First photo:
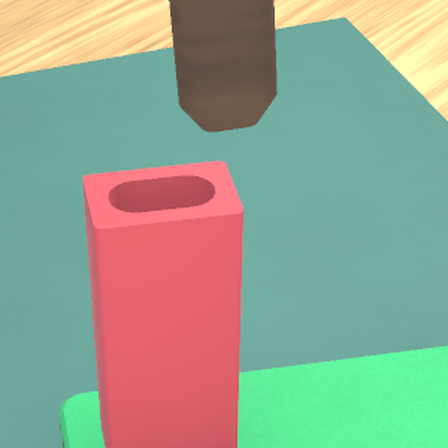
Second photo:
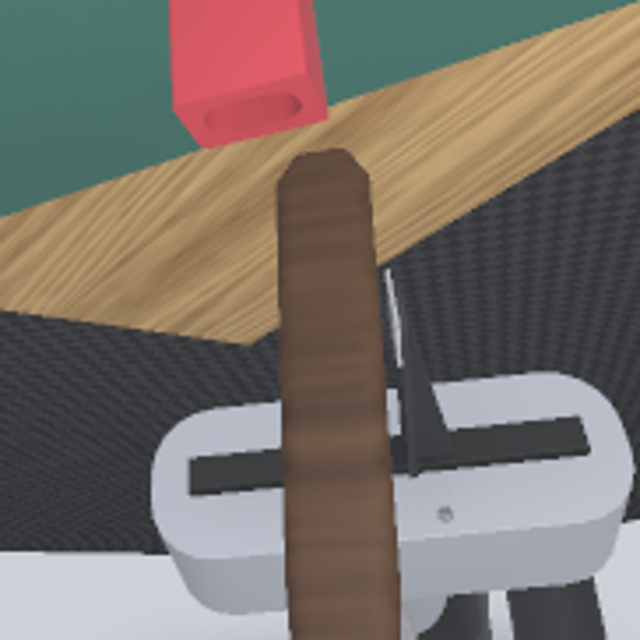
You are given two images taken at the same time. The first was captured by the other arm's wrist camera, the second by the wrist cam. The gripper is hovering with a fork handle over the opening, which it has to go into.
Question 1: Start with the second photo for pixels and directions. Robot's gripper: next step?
Tilt the fork handle's back end 4° right, pivoting on its leading end. Move the fork handle 9.5 mm left and 2.3 mm away from the camera. Then guide it straight in.

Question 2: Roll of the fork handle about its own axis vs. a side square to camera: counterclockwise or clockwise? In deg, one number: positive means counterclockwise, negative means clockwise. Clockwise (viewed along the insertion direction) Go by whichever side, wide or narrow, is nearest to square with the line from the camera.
+12
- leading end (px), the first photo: (229,122)
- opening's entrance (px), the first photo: (161,193)
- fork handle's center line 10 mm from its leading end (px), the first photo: (225,56)
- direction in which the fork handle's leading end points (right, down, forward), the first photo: [0.07, 0.71, 0.70]
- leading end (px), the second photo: (321,157)
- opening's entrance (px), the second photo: (252,113)
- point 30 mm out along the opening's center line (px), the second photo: (269,296)
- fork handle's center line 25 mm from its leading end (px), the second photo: (329,322)
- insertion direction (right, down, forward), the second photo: [-0.07, -0.86, 0.51]
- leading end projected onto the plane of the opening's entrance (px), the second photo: (313,98)
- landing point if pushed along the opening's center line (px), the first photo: (228,185)

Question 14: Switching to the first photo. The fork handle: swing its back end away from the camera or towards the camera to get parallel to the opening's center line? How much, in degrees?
1° away
